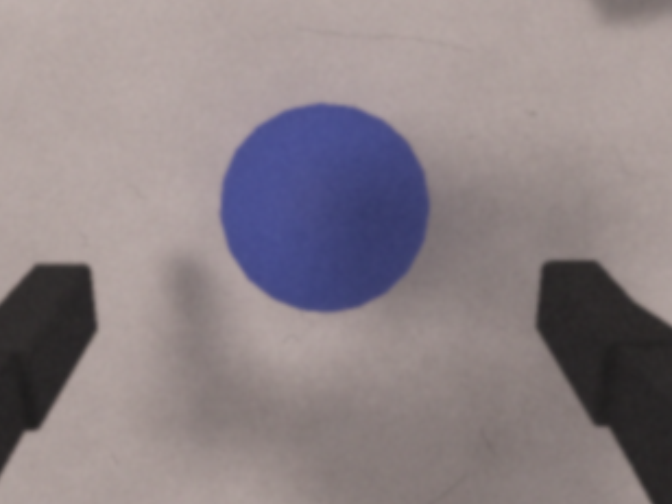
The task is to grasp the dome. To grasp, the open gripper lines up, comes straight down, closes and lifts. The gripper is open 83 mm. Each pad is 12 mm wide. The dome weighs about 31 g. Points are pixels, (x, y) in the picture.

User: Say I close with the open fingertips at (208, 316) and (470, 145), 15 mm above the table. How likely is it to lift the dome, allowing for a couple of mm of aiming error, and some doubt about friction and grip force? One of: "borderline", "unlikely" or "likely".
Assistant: borderline
